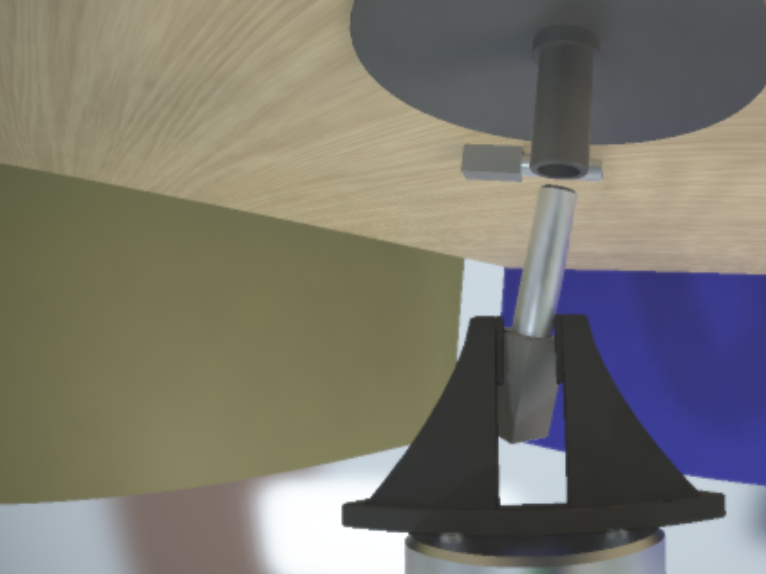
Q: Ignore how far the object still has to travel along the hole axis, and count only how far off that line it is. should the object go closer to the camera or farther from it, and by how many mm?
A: closer to the camera, 5.6 mm
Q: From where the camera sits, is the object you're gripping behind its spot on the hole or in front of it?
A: Behind
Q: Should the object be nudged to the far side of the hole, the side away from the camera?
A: No
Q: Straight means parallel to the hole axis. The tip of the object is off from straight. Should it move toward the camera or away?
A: away
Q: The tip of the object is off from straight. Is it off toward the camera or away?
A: toward
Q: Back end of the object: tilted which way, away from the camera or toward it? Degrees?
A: Away from the camera, 5.9°
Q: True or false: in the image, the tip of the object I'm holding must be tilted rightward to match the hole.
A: False
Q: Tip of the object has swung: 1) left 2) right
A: 2
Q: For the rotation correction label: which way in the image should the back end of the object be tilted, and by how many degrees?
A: Right, 6.7°
